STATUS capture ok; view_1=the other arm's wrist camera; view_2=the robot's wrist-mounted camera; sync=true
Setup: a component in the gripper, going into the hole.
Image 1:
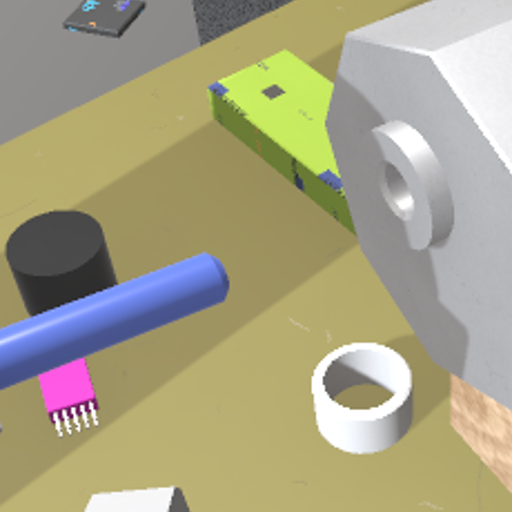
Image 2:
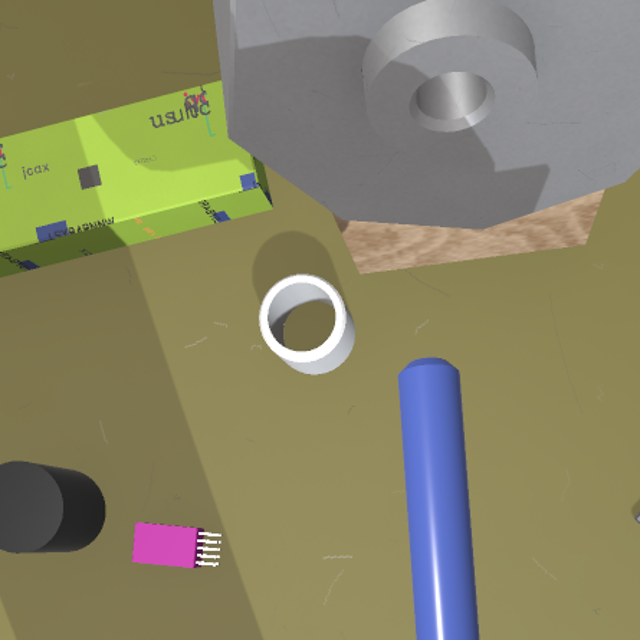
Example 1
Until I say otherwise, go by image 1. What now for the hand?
Swing the component's rear end 4° toward the bottom of the picture, pivoting on its tip. Shift the component 0.0005 m toward the top of the picture and 0.0114 m to the near side. Then slide it straight in.
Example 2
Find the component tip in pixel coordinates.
[221, 274]
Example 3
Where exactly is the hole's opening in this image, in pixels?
[395, 190]
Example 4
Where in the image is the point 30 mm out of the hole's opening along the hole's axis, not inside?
[245, 260]
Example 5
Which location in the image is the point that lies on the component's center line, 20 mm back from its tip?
[112, 316]
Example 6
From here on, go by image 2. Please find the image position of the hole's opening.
[452, 103]
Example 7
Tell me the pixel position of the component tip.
[428, 364]
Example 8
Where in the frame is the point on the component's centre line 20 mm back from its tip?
[437, 498]
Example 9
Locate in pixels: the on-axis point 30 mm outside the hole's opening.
[476, 327]
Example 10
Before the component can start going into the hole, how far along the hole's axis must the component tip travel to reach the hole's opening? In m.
0.0318 m
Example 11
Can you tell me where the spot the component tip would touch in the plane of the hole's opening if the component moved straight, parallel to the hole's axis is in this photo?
[404, 150]
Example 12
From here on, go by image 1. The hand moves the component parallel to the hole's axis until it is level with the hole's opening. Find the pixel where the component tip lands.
[374, 203]
